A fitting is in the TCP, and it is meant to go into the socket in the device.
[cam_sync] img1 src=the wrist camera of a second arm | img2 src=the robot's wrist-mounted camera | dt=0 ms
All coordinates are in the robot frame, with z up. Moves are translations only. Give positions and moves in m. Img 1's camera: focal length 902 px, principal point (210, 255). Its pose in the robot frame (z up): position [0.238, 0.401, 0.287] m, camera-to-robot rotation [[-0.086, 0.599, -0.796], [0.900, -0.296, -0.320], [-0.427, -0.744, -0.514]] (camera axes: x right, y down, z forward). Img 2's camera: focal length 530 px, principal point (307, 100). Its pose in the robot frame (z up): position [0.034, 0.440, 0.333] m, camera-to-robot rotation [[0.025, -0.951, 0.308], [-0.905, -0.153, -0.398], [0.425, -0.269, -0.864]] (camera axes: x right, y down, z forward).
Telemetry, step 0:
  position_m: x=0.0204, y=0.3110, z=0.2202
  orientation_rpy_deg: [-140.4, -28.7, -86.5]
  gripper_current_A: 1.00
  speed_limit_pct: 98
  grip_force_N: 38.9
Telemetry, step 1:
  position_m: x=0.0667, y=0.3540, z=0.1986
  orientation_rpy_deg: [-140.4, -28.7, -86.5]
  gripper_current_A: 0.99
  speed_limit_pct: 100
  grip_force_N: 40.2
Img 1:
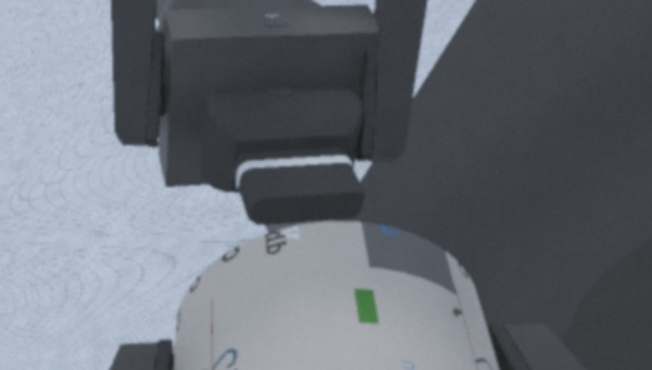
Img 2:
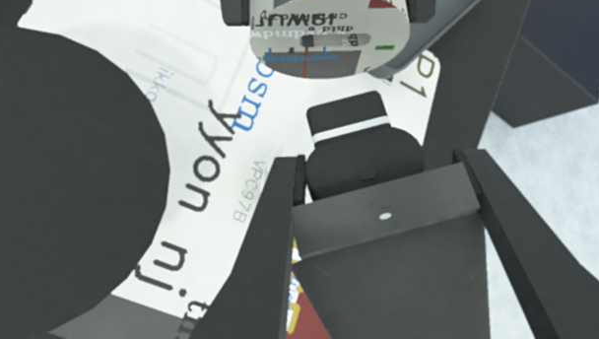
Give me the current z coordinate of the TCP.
0.1986
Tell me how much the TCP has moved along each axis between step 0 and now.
x=0.0463, y=0.0430, z=-0.0216
